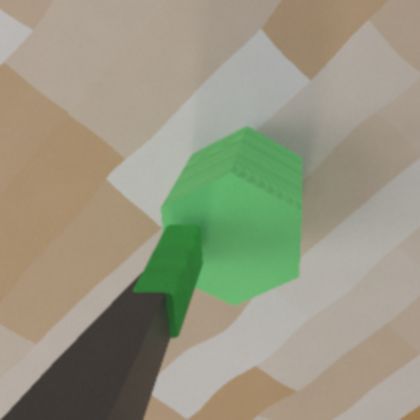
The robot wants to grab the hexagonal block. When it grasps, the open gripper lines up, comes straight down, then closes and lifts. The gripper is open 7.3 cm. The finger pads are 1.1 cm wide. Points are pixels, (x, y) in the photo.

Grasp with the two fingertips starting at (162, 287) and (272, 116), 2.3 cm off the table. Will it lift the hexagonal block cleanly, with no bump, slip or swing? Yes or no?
Yes
